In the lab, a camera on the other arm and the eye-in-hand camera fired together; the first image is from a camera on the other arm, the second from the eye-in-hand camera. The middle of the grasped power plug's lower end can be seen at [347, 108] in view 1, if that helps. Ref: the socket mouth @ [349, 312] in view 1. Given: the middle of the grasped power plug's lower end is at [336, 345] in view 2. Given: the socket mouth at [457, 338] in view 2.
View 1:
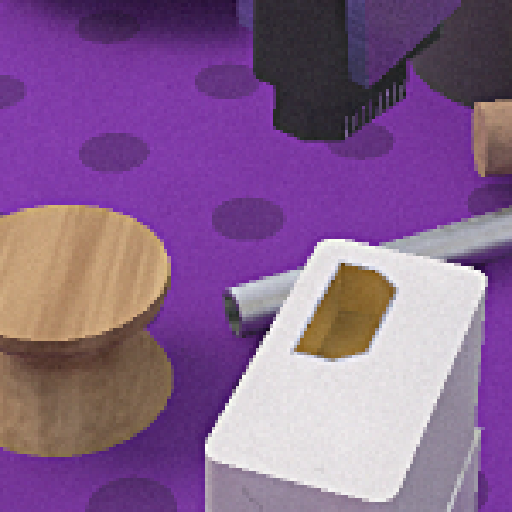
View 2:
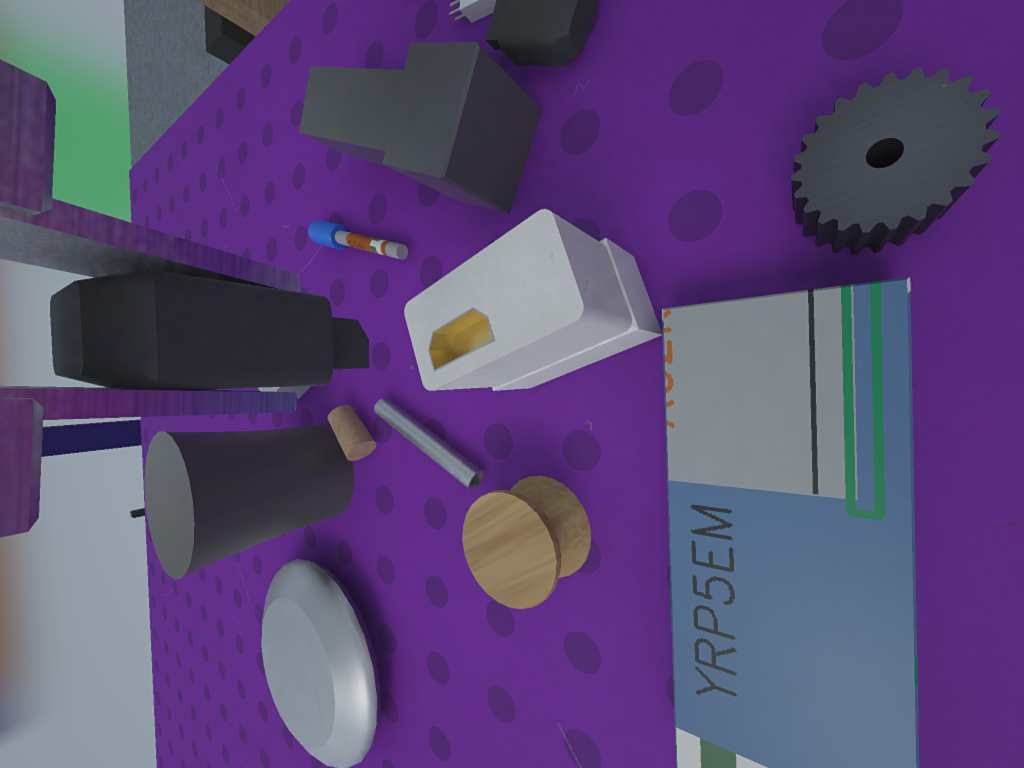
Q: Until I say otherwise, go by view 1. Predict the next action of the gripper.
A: Roll the grasped power plug 20 deg counterclockwise, as seen from its rear end. Move the grasped power plug 1 mm right and 4 mm to the near side. Then slide it straight in.
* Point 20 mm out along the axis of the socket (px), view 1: [353, 207]
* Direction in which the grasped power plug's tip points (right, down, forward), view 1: [-0.02, 0.86, 0.51]
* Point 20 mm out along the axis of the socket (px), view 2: [400, 333]
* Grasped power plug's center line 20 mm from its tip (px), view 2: [230, 340]
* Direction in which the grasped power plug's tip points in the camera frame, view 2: [0.58, -0.04, 0.81]
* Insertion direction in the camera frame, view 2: [0.58, -0.04, 0.81]
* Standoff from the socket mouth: 35 mm
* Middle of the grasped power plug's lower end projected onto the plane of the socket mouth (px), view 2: [450, 351]
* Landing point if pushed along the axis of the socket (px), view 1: [341, 295]
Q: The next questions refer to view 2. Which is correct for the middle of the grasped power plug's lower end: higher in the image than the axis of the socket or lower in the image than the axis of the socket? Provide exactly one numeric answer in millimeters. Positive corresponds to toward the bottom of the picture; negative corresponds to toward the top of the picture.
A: 4
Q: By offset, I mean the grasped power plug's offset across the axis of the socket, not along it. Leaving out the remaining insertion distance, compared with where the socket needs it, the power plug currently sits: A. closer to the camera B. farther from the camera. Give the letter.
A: B
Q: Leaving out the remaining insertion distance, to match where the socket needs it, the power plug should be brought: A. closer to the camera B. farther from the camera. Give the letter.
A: A
